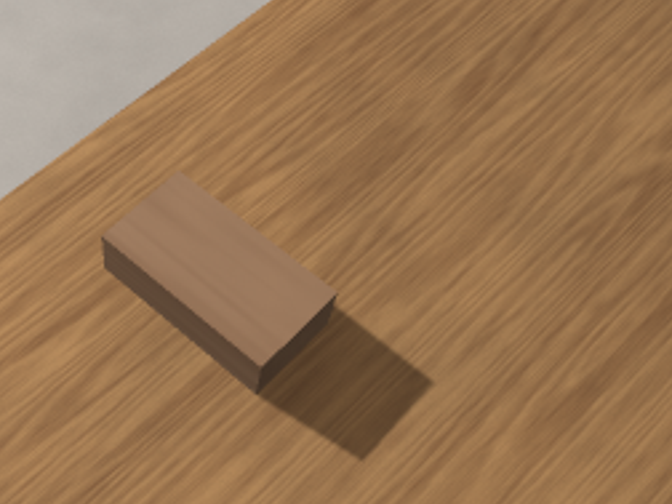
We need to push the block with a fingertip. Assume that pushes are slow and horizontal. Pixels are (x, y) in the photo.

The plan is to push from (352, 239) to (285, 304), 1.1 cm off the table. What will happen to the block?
It slides, and turns clockwise by about 25° (seen from above).
